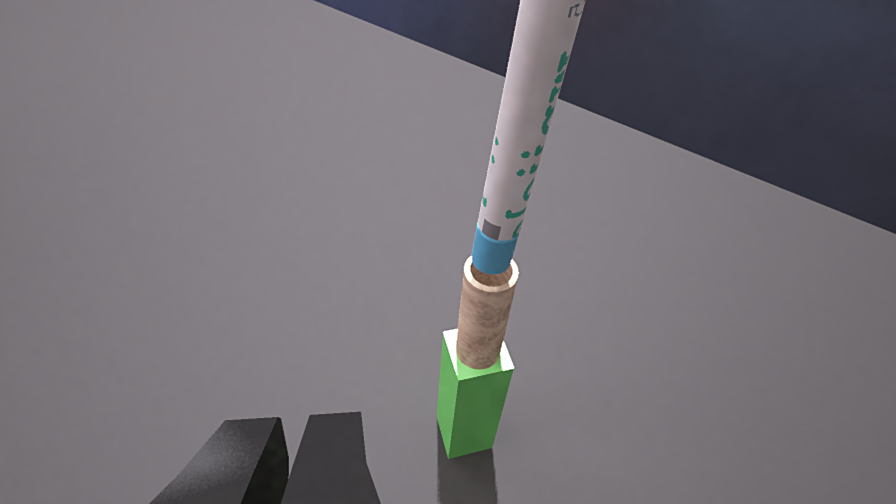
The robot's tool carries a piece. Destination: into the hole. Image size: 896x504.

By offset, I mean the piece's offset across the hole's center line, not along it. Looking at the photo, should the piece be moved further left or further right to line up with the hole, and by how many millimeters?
Further right, 0.6 mm
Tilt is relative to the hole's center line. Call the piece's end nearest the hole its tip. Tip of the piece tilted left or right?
Left
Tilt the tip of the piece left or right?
Right
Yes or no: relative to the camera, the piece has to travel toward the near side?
No
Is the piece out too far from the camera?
No
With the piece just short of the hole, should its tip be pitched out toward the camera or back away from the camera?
Out toward the camera
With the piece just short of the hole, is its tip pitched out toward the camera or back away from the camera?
Back away from the camera
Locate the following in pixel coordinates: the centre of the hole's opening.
(491, 269)
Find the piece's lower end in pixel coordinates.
(490, 260)
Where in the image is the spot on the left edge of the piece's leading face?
(474, 257)
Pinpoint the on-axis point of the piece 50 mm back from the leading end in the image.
(527, 105)
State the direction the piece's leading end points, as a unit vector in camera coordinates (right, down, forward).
[-0.10, 0.64, 0.77]
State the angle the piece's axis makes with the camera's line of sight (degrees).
40°
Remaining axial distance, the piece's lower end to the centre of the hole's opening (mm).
5.3 mm
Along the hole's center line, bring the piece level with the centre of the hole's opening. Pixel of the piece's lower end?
(488, 273)
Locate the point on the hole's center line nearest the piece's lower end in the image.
(493, 257)
